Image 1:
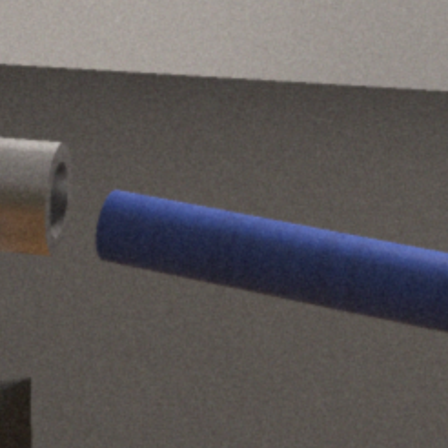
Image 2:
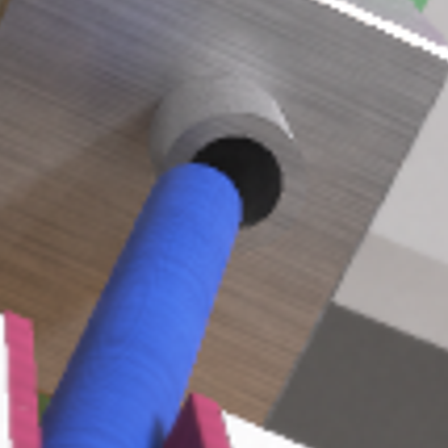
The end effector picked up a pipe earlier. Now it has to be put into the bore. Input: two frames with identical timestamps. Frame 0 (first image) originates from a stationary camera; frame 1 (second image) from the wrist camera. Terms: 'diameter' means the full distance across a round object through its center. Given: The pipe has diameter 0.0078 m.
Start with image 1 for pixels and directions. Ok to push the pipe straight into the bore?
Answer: Not yet. Tilt the pipe's rear end 6° toward the top of the picture and 10° further from the camera, pivoting on its tip. Shift the pipe 0.0023 m toward the top of the picture and 0.0032 m further from the camera. Then slide it straight in.
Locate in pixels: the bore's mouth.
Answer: x=58, y=199
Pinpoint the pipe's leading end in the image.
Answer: x=110, y=225
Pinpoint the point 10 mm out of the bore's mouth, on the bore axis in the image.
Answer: x=148, y=207
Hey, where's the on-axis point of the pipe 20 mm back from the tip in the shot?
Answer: x=288, y=261
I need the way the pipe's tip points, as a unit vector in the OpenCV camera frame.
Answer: [-0.89, -0.17, 0.43]
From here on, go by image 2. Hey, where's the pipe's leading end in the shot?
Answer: x=194, y=209
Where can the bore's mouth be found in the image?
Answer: x=233, y=183
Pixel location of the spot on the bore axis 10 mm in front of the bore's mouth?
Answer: x=246, y=219
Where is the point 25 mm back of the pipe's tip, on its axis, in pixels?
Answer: x=154, y=307
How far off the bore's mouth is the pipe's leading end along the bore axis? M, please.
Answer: 0.0067 m
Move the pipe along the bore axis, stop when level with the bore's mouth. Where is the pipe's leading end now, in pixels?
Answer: x=186, y=185
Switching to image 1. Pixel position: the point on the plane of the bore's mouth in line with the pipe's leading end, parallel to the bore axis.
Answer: x=50, y=220
